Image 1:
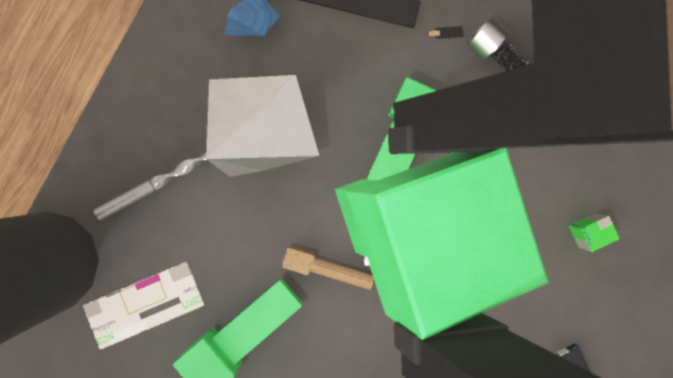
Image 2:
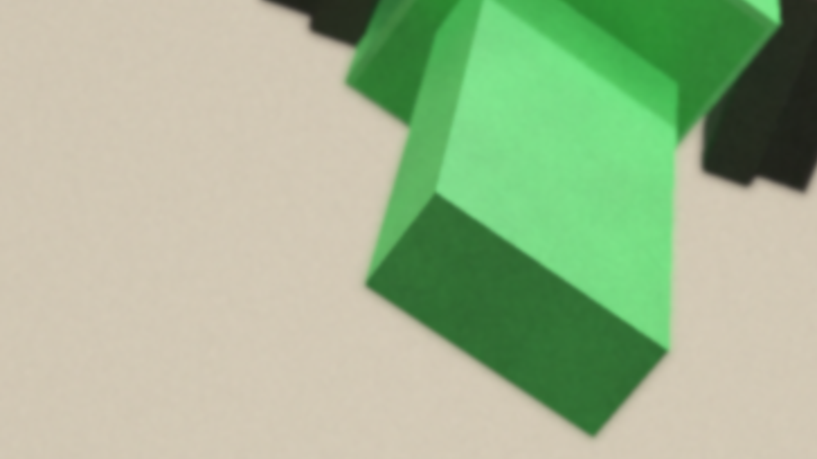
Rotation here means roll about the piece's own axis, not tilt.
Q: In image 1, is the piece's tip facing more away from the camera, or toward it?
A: away
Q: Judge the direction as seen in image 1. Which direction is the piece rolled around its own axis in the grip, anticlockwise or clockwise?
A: anticlockwise
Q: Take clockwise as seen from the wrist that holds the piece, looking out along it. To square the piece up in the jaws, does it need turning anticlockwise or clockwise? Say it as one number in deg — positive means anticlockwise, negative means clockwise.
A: -17
